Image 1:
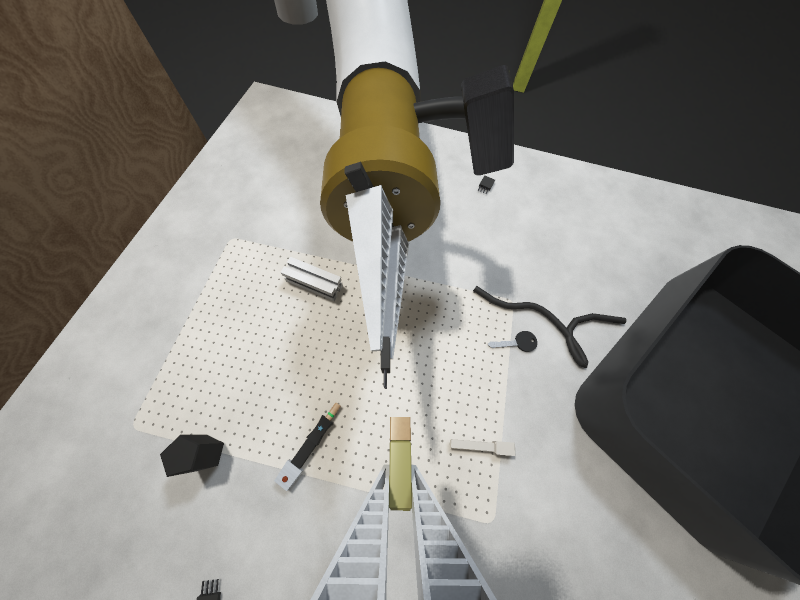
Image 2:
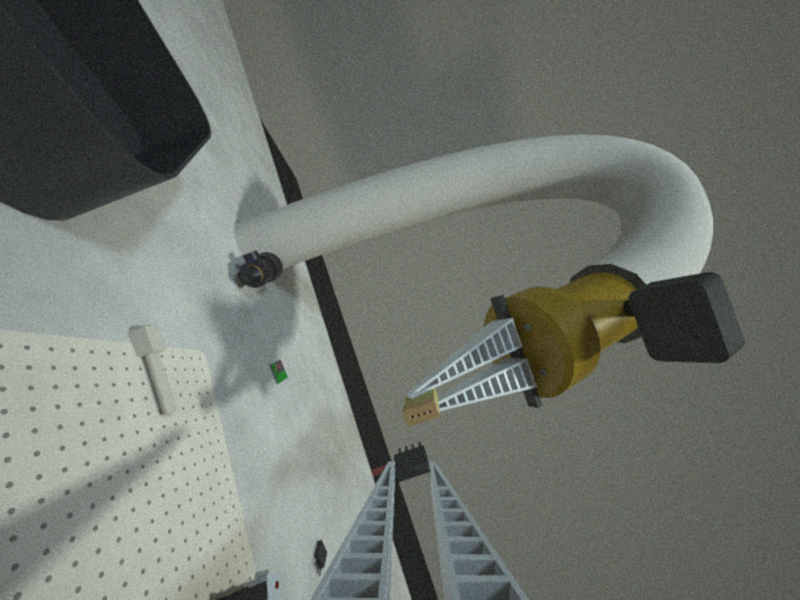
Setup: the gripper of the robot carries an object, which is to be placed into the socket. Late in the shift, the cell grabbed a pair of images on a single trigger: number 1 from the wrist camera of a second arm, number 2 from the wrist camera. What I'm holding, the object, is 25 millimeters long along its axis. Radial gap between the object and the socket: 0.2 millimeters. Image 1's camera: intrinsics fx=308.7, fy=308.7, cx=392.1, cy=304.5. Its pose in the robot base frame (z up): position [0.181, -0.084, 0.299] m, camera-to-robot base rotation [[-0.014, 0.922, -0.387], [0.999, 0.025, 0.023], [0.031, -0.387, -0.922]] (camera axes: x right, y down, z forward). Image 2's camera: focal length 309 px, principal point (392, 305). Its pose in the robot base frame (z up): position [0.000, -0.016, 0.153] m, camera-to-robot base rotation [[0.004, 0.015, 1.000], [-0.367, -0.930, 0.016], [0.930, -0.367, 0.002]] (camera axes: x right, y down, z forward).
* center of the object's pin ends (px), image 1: (385, 387)
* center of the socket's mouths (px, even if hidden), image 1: (399, 420)
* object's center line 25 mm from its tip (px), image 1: (385, 340)
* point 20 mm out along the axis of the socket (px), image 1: (399, 378)
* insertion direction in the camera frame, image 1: [-0.01, 0.87, -0.50]
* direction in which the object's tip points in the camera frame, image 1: [-0.01, 0.92, -0.38]
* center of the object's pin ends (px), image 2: (409, 446)
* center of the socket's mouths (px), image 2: (420, 414)
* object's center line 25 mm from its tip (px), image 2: (412, 472)
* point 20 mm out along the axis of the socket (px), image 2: (419, 429)
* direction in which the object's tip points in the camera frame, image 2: [0.00, 0.01, 1.00]
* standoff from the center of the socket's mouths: 18 mm
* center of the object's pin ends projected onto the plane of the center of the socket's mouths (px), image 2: (411, 431)
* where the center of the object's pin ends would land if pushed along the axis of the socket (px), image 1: (384, 423)
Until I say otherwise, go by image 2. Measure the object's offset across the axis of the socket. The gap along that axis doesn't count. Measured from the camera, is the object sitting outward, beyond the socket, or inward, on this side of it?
Outward
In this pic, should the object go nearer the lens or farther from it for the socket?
Nearer
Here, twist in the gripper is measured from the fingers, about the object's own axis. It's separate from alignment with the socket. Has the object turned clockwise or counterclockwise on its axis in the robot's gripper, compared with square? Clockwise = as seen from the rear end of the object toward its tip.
counterclockwise
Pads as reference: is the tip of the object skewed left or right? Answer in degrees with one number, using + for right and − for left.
-2
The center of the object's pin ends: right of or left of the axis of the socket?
left
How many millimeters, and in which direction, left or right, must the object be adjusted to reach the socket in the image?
4 mm, right
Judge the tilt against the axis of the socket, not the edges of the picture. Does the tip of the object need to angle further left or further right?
Further right
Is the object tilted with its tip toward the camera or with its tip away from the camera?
It's tilted 3° with its tip away from the camera.
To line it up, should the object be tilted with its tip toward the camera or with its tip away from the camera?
Tilt it 3° with its tip toward the camera.
